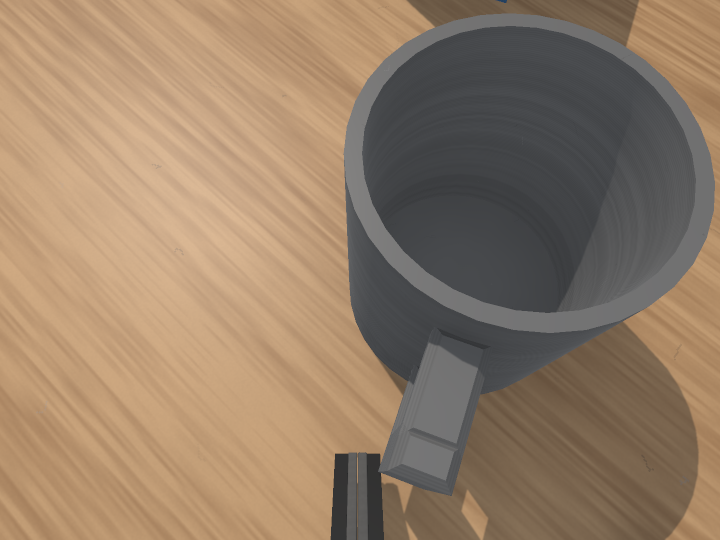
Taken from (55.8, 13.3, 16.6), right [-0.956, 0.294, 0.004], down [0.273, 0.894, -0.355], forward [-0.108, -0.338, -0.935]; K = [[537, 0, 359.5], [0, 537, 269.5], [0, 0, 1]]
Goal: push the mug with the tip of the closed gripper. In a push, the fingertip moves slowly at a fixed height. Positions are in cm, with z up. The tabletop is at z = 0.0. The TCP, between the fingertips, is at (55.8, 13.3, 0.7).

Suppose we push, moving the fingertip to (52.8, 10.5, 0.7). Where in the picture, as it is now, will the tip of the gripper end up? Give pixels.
(423, 344)

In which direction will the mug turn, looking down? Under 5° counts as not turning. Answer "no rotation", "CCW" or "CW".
no rotation
